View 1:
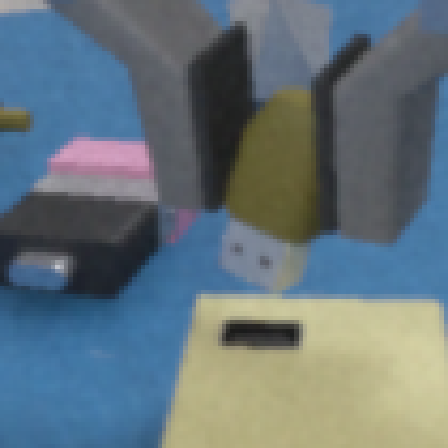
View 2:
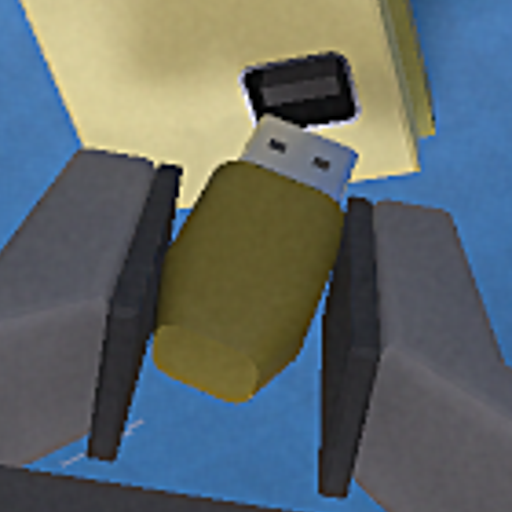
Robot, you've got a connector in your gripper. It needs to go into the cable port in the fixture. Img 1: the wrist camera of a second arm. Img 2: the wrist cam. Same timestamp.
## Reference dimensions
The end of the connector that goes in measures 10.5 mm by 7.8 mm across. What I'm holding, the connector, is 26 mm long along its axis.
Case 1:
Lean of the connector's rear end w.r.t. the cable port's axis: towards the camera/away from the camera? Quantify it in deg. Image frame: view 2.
Away, 5°

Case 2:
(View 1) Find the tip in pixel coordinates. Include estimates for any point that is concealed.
(258, 272)

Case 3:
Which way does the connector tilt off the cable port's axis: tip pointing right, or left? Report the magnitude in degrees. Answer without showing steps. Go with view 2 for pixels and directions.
Right, 14°

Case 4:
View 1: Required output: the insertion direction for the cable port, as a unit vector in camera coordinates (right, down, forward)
[0.06, 0.87, 0.48]

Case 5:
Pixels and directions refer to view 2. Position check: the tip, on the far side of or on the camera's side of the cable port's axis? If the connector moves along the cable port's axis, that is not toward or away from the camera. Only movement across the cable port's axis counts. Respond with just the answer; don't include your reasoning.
Far side

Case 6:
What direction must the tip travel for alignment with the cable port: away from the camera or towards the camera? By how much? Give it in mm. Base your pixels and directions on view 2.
Towards, 1.1 mm

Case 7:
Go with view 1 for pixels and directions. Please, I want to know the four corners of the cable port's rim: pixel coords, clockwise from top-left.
(225, 320), (301, 322), (299, 348), (220, 345)

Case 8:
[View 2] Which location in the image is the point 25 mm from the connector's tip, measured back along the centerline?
(208, 354)

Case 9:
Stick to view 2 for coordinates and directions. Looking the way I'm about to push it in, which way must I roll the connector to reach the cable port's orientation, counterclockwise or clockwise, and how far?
Counterclockwise, 28°.

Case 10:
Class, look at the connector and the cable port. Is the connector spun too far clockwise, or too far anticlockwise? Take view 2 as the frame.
clockwise

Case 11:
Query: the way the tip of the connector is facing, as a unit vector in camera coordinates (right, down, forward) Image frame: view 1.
[-0.19, 0.83, 0.52]

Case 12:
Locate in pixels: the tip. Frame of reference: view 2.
(303, 157)

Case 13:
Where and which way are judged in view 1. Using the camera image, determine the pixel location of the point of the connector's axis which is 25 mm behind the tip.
(308, 107)

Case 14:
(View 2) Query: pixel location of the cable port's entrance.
(300, 95)

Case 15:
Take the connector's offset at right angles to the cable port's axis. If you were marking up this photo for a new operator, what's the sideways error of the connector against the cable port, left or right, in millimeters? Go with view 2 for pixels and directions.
Right, 1.0 mm

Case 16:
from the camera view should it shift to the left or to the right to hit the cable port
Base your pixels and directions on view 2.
to the left

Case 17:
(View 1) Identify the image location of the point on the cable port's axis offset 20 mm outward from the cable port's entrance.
(263, 204)

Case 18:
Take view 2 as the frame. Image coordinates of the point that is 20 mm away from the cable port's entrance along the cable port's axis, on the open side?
(285, 221)

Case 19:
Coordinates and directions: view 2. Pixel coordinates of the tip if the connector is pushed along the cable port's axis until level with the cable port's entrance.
(308, 104)

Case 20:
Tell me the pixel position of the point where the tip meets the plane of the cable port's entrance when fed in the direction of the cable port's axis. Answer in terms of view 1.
(257, 329)

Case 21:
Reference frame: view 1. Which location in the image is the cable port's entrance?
(261, 334)

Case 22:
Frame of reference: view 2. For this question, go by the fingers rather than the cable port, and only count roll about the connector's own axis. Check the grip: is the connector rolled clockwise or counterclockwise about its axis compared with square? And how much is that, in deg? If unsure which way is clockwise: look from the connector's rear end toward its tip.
Clockwise, 3°

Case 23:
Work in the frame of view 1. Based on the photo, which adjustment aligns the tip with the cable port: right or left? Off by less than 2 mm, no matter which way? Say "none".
none
